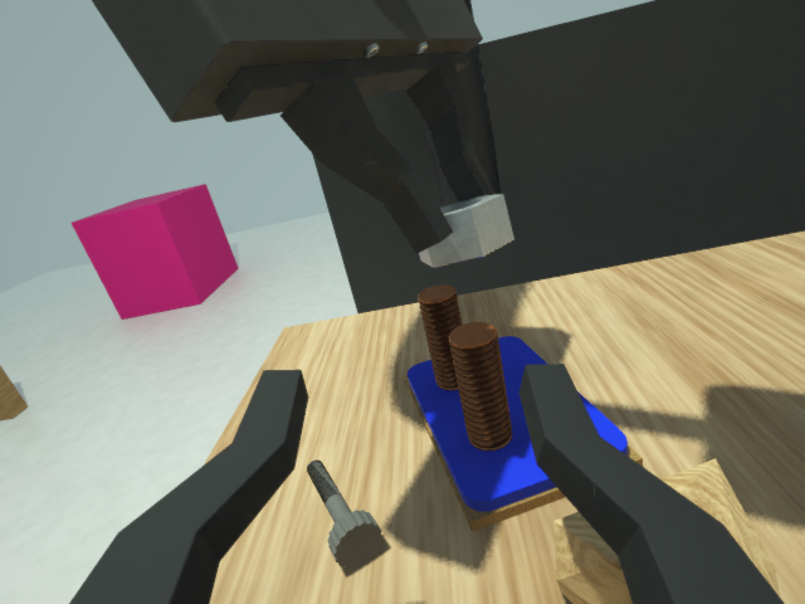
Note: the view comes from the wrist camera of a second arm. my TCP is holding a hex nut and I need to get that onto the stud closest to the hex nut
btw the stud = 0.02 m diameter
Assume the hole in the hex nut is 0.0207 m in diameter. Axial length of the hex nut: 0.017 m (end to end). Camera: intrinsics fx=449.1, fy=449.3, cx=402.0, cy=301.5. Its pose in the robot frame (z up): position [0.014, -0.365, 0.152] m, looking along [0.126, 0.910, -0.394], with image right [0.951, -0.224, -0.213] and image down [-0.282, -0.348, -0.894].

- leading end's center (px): (465, 251)
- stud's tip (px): (472, 332)
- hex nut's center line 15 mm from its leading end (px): (455, 213)
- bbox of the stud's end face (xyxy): [449, 321, 495, 344]
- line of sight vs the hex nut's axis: 78.7 degrees
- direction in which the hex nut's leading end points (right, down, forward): [0.29, 0.92, 0.26]
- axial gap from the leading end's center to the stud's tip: 31.9 mm
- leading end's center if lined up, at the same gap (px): (459, 258)
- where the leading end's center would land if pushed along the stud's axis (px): (478, 324)
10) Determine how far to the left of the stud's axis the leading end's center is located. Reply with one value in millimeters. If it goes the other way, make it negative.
-2.9
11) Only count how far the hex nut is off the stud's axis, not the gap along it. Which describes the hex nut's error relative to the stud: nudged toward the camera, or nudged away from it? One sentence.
It's nudged away from the camera.
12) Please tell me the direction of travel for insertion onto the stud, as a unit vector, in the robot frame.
[0.00, 0.00, -1.00]
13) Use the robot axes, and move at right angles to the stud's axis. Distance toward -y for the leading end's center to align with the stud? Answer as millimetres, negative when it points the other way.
5.4
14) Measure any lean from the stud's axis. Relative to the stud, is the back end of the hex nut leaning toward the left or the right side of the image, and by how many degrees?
Toward the left side, 5.5 degrees
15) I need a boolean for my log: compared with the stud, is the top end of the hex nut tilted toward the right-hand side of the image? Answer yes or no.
no
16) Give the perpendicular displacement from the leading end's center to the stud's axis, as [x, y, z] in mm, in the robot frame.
[-4.7, -5.4, 0.0]
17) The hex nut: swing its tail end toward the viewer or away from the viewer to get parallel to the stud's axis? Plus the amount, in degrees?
toward, 7.2 degrees
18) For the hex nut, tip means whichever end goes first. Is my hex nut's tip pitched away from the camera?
No.
